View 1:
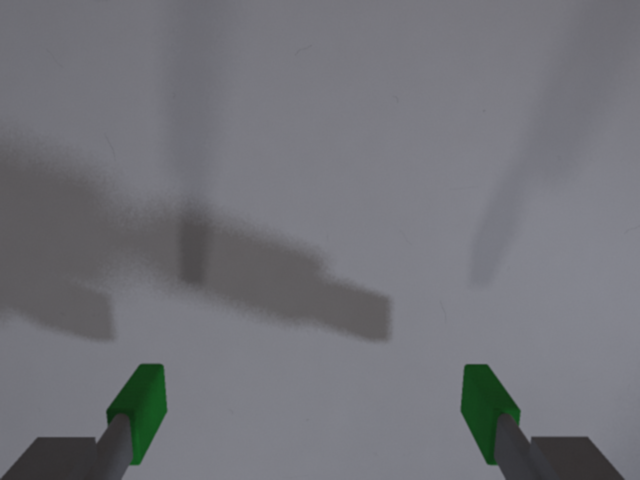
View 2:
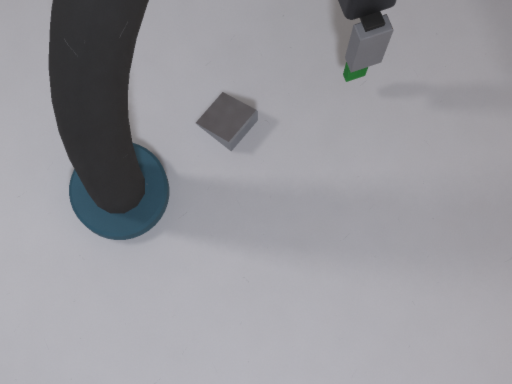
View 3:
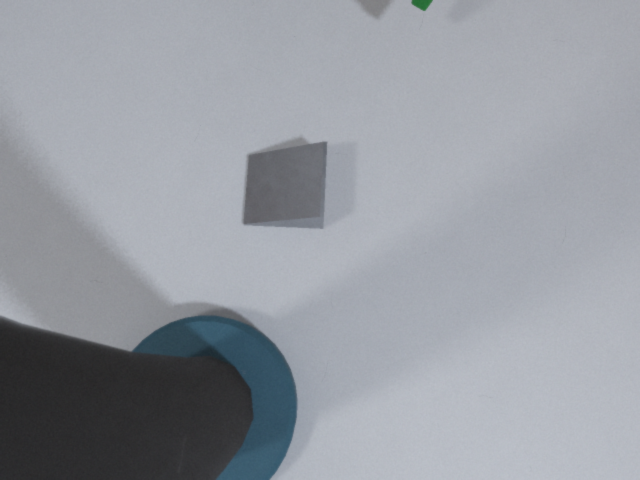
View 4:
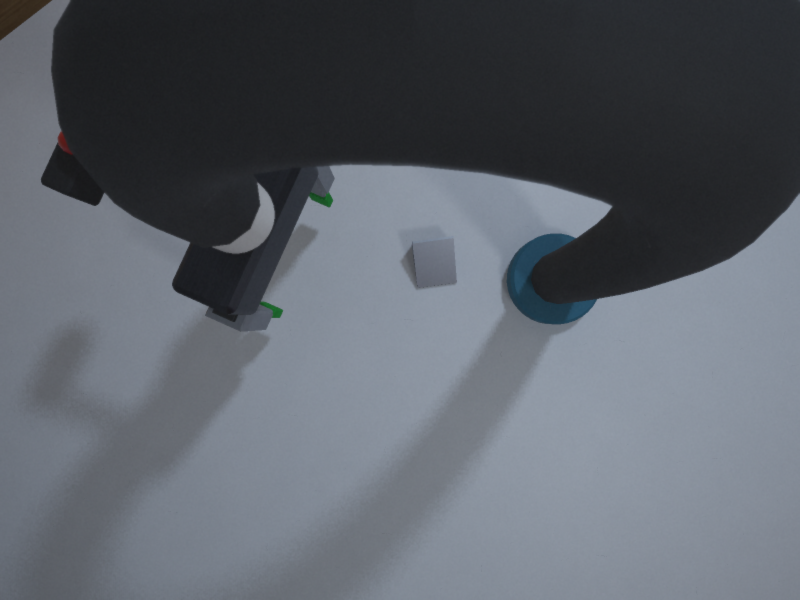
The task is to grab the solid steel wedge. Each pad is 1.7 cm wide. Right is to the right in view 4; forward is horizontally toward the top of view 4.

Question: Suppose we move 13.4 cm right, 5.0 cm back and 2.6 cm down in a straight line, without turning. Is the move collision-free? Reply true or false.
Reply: false
